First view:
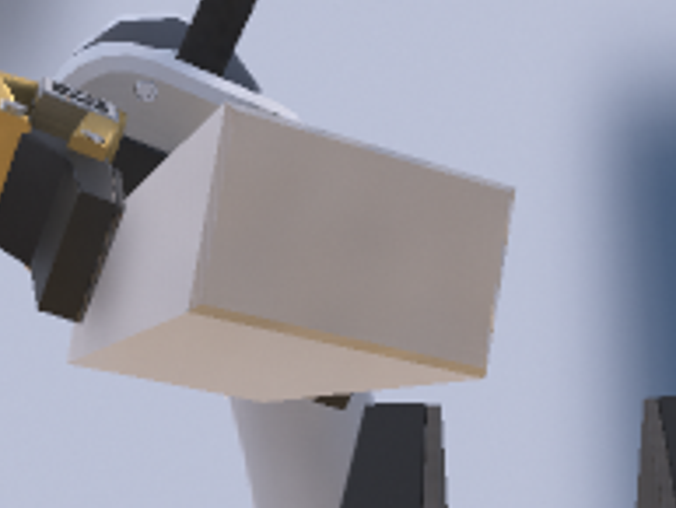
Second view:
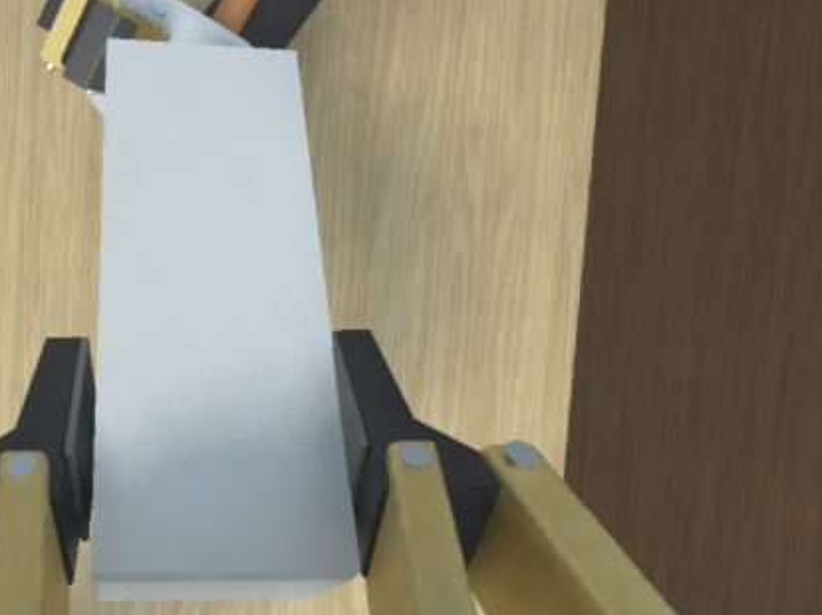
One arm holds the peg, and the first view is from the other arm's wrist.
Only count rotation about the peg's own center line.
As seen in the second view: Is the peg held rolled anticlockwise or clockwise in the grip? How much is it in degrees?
7 degrees clockwise
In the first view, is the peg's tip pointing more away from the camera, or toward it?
Toward
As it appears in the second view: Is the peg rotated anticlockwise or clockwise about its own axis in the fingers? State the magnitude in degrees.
7 degrees clockwise
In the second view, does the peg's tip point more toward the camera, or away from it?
Away
